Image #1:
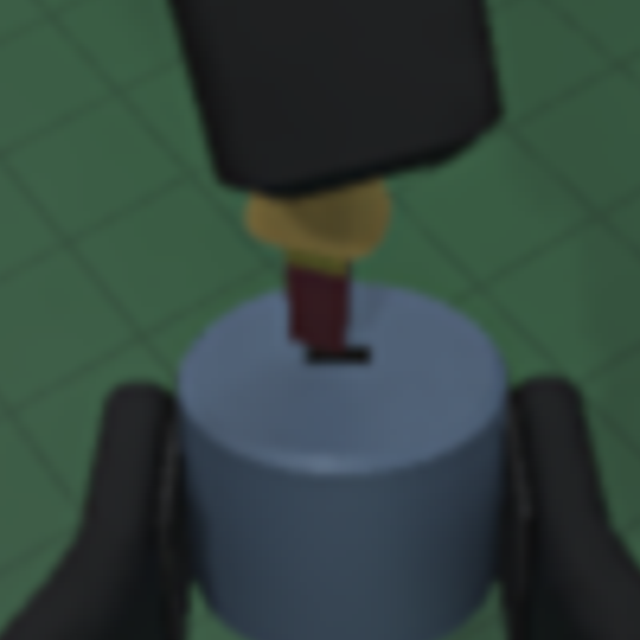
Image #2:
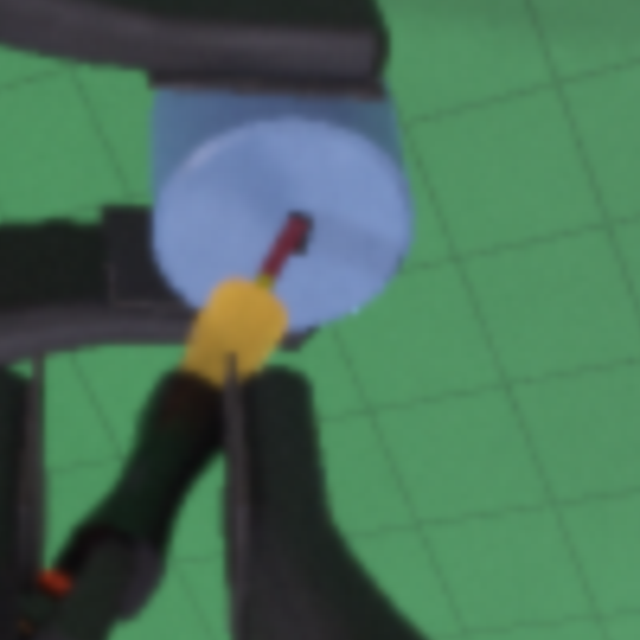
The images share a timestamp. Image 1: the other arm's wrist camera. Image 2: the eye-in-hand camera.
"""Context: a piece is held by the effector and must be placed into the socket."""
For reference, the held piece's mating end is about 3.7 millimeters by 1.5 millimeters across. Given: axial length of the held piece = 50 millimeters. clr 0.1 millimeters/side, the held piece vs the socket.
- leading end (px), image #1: (318, 338)
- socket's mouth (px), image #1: (338, 354)
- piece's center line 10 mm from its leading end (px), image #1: (318, 240)
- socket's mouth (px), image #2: (297, 234)
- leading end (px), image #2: (288, 235)
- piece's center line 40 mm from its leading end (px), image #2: (109, 567)
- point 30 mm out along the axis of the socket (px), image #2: (328, 494)
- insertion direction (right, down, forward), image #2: [0.02, -0.65, 0.76]
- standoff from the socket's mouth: 2.0 mm
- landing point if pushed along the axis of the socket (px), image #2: (286, 220)
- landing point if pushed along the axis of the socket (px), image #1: (319, 364)

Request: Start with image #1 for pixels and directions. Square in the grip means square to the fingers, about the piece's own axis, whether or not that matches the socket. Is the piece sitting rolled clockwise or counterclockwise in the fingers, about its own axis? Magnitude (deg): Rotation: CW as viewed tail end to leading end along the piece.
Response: Can't tell exactly from this view: probably between 42.0° clockwise and 9.0° clockwise. A closer look or another angle would help.

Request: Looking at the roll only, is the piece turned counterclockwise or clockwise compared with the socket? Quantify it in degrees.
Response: Can't tell exactly from this view: probably between 30.0° clockwise and 3.0° counterclockwise. A closer look or another angle would help.

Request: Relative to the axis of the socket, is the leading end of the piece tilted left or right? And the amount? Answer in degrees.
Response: left, 0.7°

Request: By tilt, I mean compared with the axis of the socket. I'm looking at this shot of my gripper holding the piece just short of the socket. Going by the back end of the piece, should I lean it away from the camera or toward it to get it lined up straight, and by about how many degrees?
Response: Away from the camera, 20.6°

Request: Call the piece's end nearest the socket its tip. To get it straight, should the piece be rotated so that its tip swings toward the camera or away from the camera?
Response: Toward the camera

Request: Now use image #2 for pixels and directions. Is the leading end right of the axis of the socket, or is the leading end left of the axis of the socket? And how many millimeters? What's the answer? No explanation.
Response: left, 0.7 mm

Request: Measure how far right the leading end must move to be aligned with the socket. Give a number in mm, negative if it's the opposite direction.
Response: 0.7
